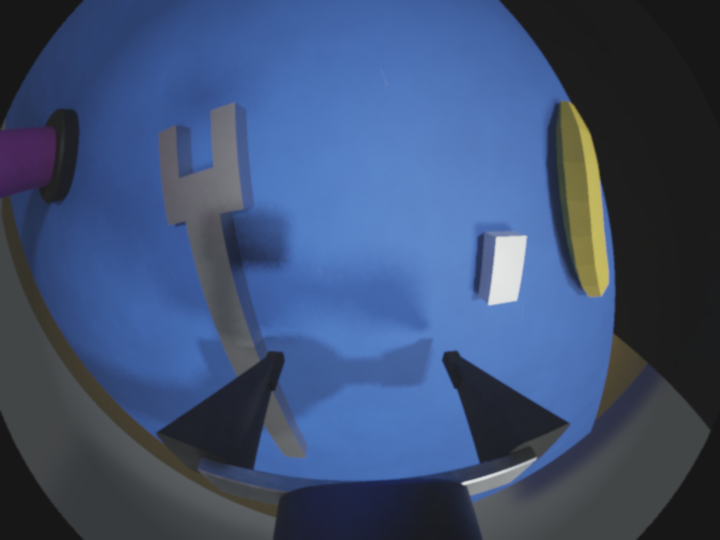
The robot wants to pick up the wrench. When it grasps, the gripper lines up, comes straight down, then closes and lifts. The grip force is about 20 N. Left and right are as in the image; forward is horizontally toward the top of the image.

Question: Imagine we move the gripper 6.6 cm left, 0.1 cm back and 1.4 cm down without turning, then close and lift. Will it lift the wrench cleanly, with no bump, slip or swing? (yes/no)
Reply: yes

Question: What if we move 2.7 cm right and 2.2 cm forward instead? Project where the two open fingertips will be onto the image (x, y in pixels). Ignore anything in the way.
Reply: (333, 322) and (495, 317)

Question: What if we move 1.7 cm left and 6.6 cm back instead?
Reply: (279, 422) and (399, 425)
